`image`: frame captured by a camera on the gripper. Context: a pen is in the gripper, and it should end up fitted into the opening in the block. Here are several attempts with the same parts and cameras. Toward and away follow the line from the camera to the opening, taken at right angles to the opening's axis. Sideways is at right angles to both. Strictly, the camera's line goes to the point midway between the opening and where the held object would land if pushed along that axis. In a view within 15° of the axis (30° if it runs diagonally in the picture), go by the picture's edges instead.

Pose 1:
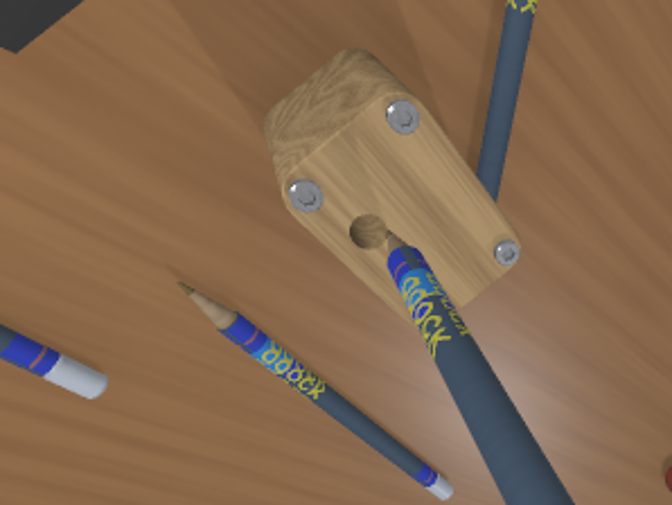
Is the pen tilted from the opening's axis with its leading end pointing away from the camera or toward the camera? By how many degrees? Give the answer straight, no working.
0°
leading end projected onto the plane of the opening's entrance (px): [387, 229]
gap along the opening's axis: 1.3 mm

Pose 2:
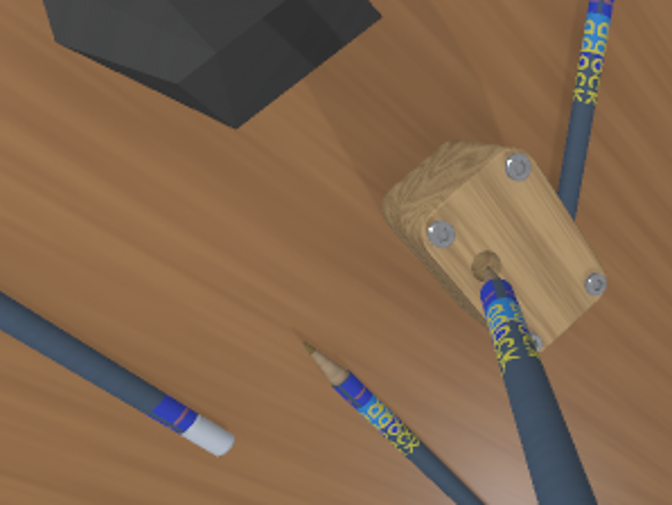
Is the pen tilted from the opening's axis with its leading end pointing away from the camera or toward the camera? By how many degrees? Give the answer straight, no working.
away, 7°
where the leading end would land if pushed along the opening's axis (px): [475, 260]
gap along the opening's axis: 9.4 mm

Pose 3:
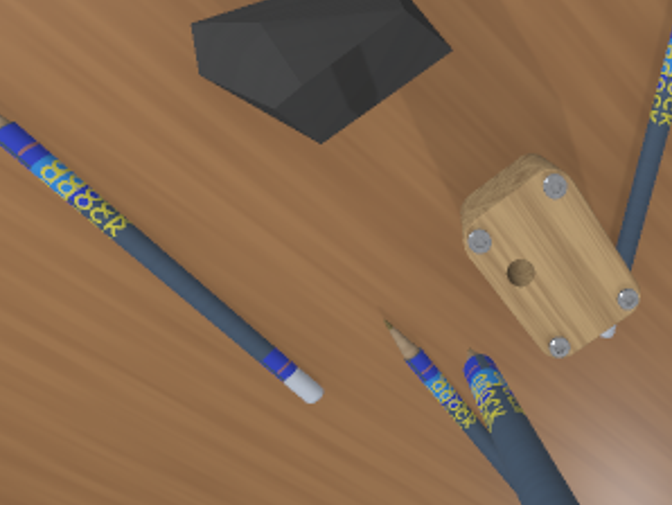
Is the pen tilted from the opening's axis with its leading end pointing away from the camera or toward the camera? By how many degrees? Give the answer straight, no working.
away, 3°
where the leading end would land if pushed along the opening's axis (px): [467, 319]
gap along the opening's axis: 25.2 mm

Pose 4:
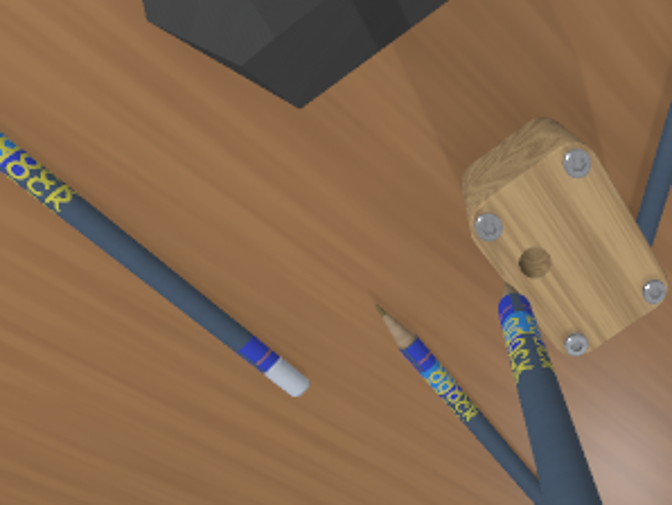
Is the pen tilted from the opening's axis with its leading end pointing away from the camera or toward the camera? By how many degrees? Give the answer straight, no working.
0°
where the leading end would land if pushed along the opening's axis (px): [506, 281]
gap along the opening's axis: 1.7 mm

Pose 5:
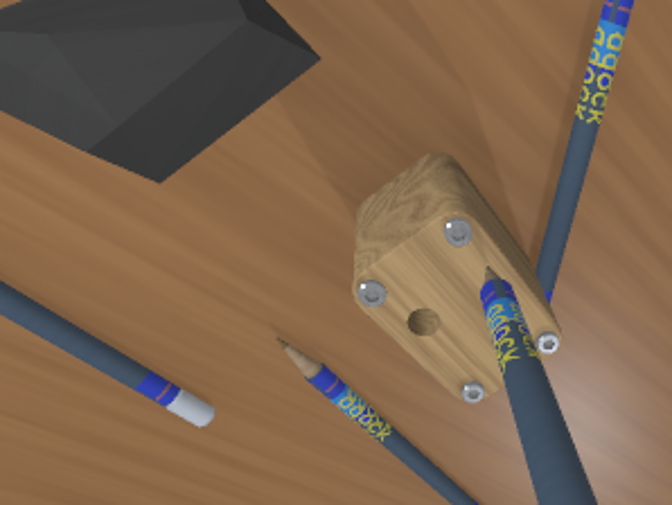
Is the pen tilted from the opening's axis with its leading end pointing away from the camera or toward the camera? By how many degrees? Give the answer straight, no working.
away, 5°
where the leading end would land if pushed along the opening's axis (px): [487, 266]
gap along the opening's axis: 0.6 mm

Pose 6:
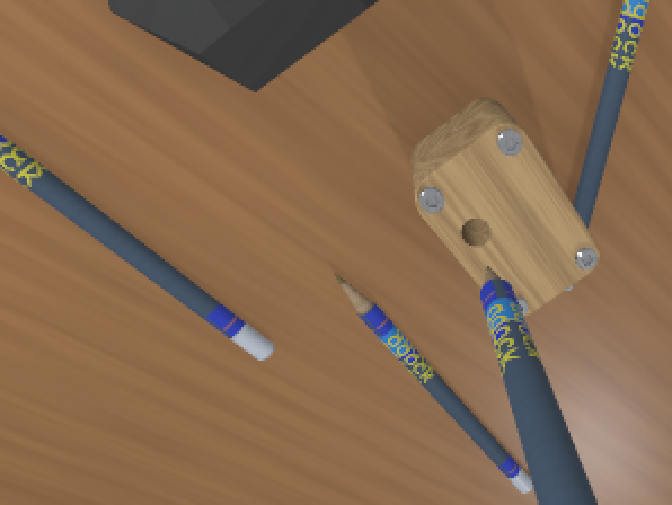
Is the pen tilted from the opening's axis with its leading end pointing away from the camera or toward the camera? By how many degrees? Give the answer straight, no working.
0°
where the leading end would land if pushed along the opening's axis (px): [476, 232]
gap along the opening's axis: 28.2 mm

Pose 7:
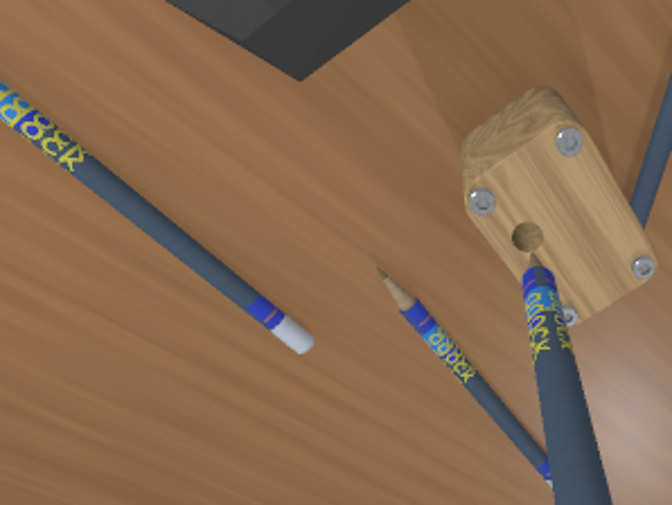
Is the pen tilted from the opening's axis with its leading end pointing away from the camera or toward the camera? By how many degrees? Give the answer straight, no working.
away, 1°
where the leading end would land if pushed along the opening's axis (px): [527, 237]
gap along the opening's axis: 11.8 mm

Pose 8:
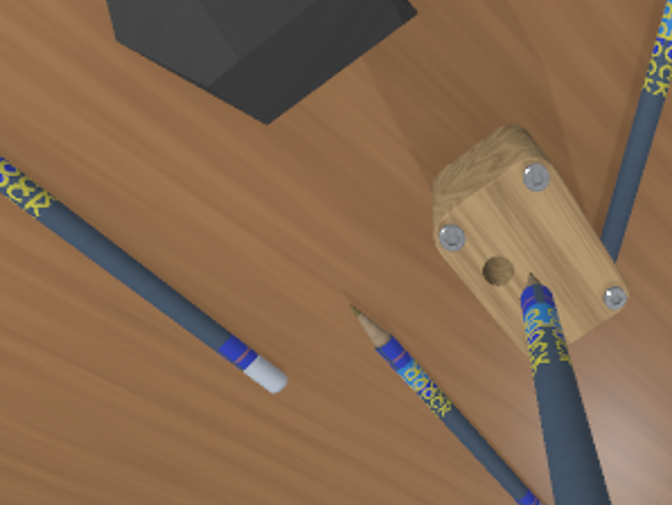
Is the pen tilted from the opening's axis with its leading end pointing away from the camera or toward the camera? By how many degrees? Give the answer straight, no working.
away, 1°
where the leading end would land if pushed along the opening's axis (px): [526, 260]
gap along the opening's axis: 9.4 mm
